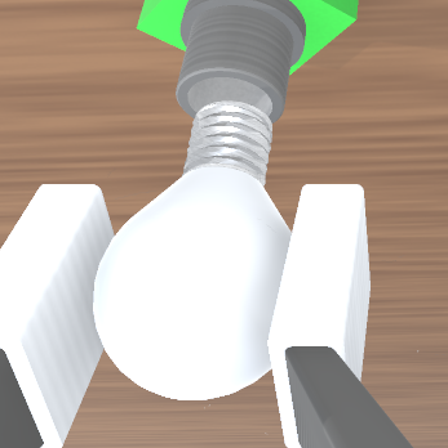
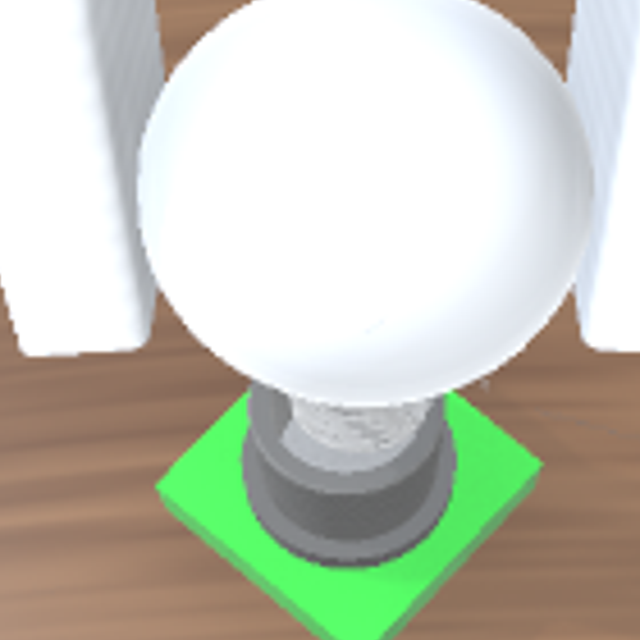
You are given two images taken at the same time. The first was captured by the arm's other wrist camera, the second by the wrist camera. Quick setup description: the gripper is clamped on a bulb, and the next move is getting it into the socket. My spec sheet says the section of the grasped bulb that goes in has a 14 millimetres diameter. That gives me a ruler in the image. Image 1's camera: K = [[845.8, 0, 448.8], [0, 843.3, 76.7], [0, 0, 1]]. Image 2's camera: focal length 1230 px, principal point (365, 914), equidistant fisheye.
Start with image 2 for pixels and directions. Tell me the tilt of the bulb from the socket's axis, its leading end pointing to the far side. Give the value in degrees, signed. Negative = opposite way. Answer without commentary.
-2
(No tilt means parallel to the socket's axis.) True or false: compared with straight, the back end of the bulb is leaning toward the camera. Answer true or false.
false
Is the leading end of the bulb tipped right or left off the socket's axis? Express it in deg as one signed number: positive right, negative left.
-1
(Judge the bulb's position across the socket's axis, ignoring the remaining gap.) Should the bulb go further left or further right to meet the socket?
left
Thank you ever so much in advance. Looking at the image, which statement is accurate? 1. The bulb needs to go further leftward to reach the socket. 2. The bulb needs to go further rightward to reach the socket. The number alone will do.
1
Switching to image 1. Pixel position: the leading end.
(234, 122)
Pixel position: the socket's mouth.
(230, 102)
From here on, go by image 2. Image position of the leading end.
(359, 389)
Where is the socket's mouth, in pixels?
(346, 401)
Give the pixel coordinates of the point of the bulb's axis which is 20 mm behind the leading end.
(362, 278)
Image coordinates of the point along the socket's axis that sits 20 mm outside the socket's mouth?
(343, 302)
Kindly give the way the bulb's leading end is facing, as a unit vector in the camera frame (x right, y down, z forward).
[-0.02, 0.04, 1.00]
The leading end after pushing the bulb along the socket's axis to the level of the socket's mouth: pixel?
(359, 406)
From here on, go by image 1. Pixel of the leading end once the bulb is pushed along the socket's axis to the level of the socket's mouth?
(237, 104)
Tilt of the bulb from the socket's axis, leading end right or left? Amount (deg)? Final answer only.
0 deg
